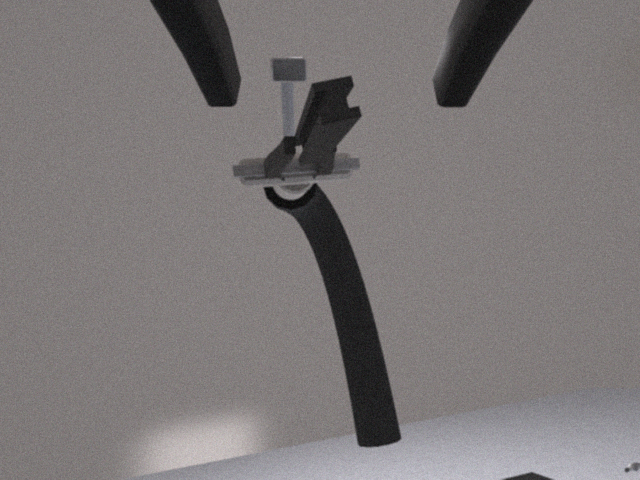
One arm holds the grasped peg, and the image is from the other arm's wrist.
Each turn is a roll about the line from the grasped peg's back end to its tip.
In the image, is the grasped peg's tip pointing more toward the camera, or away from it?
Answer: toward
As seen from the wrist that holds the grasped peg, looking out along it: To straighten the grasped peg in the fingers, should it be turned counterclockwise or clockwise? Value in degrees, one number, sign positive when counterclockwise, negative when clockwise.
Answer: 10
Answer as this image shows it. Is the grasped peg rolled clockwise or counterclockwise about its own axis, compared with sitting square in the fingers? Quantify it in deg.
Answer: counterclockwise, 10°
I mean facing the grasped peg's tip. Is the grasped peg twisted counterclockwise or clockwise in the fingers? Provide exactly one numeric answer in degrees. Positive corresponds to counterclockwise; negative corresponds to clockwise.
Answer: 10
